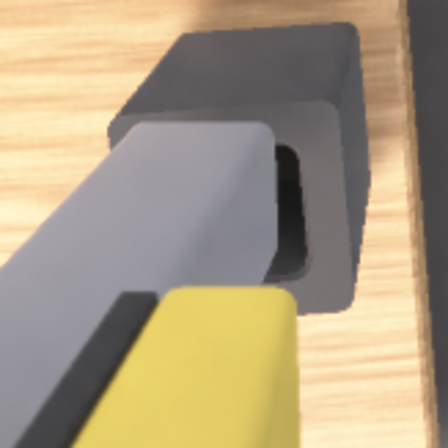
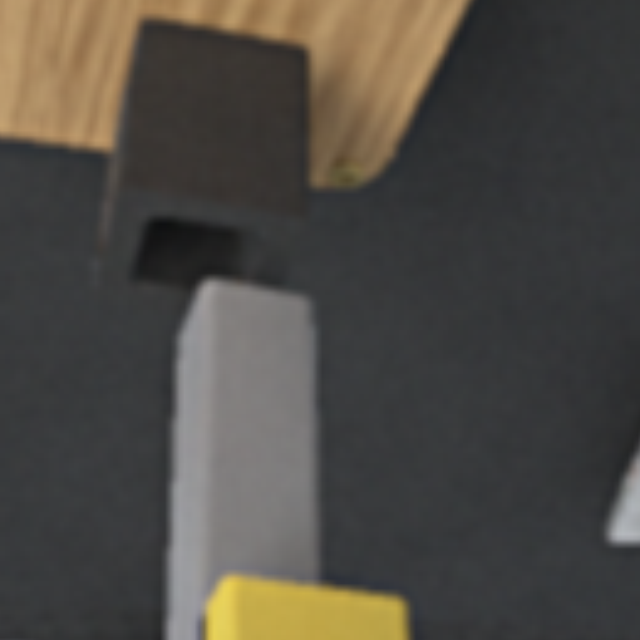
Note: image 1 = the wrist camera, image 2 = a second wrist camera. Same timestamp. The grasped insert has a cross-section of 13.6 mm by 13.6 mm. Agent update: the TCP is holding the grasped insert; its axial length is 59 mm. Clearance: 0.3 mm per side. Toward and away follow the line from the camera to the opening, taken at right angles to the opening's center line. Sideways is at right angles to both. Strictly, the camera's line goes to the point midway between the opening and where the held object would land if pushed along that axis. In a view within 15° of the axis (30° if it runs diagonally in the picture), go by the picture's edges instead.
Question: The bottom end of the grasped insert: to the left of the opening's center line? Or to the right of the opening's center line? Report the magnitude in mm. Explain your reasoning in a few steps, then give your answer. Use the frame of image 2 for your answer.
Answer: Tip at [244, 321], opening at [195, 260]
Gap along the axis ≈ 8.5 mm
Pushed straight in, it lands at [247, 266]
Its miss has a component of 51.8 px right
Scale that way ≈ 8.11 px/mm
Offset = 51.8 / 8.11 = 6.4 mm
Answer: Right, 6.4 mm
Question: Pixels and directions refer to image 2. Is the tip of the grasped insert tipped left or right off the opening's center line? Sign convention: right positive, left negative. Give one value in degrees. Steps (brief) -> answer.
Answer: Tip at [244, 321]
30 mm back along its center line: [243, 540]
If it were straight, that would be at [234, 546]
The difference has a component of 8.2 px right
At about 9.19 px/mm, that's 8.2 / 9.19 = 0.9 mm
Its tail end leans asin(0.9 / 30) = 2° that way, so its tip points left
Answer: -2
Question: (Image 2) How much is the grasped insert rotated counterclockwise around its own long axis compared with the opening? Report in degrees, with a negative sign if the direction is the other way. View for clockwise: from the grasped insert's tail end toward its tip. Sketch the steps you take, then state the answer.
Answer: Across its tip, its midline runs from [190, 311] to [298, 331]
Matched to the opening, that would run from [189, 313] to [299, 329]
So it's rolled about 3° clockwise
Answer: -3
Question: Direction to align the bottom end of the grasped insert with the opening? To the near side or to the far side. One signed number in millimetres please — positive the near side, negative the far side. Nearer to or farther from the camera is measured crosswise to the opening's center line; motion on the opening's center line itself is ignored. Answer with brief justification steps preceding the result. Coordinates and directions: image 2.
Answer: Image 2: tip at [244, 321], opening at [195, 260]
Image 1: tip at [204, 190], opening at [233, 215]
Let g be the gap along the axis, d the offset away from image 2's camera, and s the offset to the right in image 2
s ≈ 6.4 mm
In image 2 it looks 6.9 mm out along the axis: 0.79 g + 0.61 d - 0.02 s = 6.9
In image 1 it looks -1.3 mm out along the axis: 0.43 g - 0.54 d - 0.73 s = -1.3
Solving: g = 8.5 mm, d = 0.5 mm
Answer: 0.5
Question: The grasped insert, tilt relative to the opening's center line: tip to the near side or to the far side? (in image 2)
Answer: Far side
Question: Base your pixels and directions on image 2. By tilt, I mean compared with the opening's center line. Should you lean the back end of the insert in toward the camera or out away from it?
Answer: away
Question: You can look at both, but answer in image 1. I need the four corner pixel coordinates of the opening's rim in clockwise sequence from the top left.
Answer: [155, 155], [296, 144], [309, 274], [170, 286]
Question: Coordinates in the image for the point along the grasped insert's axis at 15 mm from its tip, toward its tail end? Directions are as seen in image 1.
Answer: [157, 260]
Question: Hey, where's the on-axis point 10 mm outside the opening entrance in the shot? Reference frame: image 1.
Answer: [214, 260]
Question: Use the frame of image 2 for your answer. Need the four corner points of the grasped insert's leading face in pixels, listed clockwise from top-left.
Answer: [204, 276], [316, 298], [281, 363], [176, 344]
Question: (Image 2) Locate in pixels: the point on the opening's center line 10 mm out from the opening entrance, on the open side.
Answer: [191, 326]
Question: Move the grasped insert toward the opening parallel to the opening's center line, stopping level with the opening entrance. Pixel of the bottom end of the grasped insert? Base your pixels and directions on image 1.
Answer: [221, 157]
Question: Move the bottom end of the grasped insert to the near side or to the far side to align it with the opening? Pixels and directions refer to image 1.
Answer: Far side
